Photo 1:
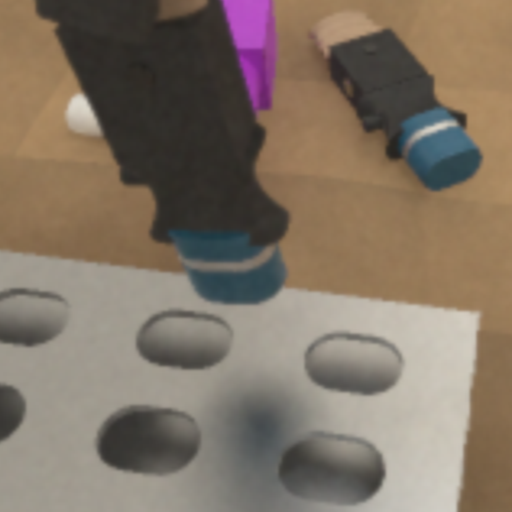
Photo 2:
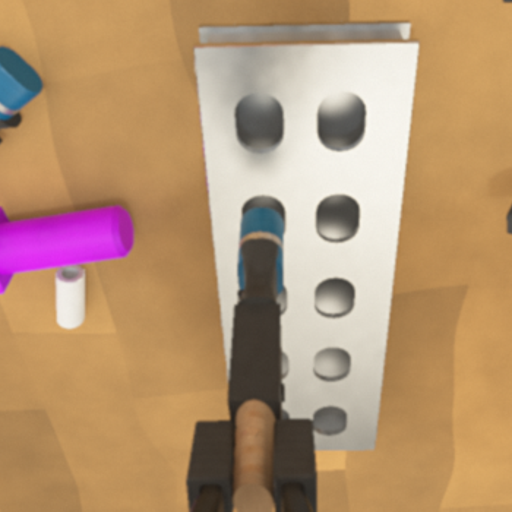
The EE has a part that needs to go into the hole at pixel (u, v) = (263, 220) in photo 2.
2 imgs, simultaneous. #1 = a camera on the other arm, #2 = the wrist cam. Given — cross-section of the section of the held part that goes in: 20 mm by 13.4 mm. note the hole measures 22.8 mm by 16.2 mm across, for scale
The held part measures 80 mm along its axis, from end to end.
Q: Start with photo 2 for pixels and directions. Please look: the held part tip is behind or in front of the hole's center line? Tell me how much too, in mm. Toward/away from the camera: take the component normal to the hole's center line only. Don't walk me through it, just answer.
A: In front, 17 mm
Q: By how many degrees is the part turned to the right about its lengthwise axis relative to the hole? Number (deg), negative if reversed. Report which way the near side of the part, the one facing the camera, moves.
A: 0
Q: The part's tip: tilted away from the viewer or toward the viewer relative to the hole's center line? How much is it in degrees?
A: Toward, 8 degrees
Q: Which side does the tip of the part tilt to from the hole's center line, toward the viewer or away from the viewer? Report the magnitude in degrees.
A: Toward, 8 degrees
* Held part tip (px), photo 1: [240, 280]
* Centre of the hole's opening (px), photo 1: [184, 339]
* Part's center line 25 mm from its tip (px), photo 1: [206, 191]
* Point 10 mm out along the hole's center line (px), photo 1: [176, 313]
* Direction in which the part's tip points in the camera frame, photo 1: [0.14, 0.60, 0.78]
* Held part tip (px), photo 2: [262, 228]
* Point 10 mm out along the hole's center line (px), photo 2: [263, 238]
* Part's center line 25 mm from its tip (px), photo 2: [260, 294]
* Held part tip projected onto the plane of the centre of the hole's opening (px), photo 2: [264, 182]
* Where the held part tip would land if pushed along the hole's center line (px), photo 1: [254, 351]
